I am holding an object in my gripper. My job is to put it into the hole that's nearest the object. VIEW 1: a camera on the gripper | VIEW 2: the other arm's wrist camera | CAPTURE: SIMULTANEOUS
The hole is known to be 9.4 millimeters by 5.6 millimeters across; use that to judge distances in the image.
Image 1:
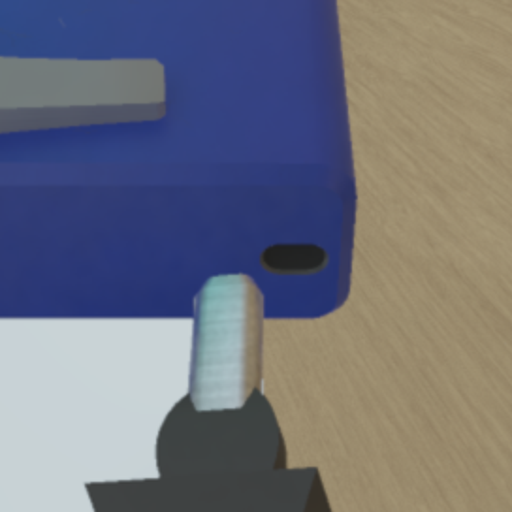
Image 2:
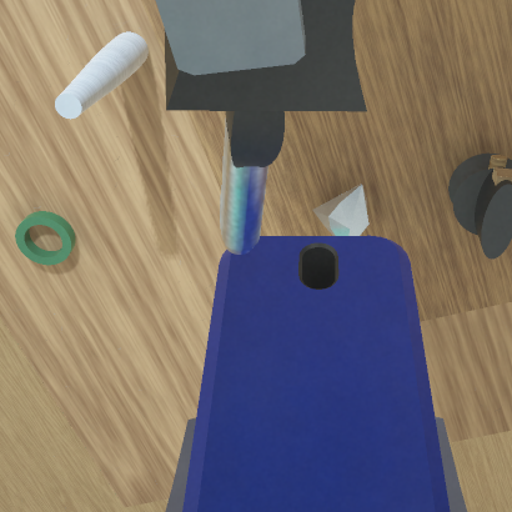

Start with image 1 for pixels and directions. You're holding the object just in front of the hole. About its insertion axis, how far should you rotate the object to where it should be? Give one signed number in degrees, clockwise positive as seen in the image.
+10°

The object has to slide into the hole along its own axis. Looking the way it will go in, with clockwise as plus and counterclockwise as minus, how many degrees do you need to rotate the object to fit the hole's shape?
+10°

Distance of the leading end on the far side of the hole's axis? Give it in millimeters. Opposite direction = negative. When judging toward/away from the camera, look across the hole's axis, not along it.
-11

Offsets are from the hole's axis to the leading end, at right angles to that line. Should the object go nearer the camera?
No

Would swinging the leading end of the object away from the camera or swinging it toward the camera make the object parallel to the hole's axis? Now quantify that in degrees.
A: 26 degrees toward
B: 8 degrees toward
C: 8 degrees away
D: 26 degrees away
C

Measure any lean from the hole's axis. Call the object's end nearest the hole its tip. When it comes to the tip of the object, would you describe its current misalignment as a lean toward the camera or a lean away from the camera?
Toward

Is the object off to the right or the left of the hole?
It's off to the left.

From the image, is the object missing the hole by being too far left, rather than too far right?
Yes

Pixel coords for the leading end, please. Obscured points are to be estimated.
(229, 283)

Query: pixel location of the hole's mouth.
(294, 259)

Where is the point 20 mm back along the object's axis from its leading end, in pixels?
(223, 424)

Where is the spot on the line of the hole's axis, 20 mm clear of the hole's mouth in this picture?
(297, 365)

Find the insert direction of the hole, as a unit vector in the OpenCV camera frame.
[0.00, -0.63, 0.78]

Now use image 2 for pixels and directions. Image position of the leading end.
(238, 237)

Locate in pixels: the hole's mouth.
(318, 265)

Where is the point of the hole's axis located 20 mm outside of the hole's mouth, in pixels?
(318, 172)

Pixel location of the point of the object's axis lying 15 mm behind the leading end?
(245, 155)

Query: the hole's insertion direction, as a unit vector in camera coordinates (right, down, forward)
[0.01, 0.79, 0.61]

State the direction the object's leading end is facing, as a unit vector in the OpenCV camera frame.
[-0.13, 0.78, 0.61]

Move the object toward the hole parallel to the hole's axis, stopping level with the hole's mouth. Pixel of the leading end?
(245, 308)

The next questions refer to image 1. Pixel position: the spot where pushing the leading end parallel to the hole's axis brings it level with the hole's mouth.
(232, 203)

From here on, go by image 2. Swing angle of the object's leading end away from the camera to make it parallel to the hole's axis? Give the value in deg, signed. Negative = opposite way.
-1

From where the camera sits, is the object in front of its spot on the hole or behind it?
in front
